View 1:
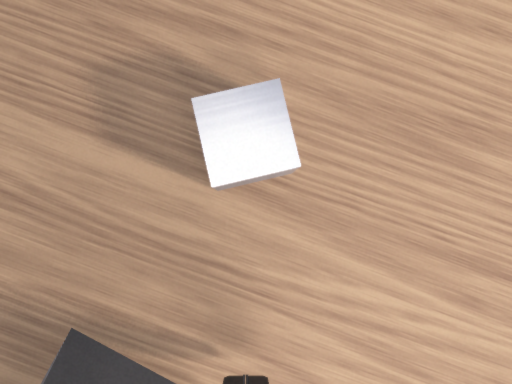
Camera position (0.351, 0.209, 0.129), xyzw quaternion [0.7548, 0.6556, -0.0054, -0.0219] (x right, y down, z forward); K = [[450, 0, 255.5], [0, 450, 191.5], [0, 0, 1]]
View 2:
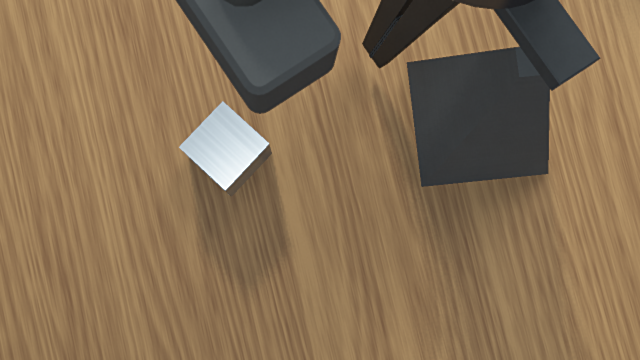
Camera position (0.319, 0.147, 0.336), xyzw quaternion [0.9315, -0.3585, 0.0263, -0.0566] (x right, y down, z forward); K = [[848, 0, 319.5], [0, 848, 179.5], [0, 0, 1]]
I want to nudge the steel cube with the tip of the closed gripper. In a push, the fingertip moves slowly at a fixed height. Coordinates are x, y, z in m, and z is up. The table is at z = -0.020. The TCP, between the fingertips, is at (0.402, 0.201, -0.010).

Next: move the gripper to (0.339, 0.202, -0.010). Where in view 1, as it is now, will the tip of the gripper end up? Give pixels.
(220, 174)

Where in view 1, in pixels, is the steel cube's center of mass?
(246, 139)

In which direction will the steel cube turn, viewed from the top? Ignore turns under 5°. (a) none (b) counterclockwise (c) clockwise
c

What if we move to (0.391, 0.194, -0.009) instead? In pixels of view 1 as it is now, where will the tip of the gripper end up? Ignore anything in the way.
(217, 349)
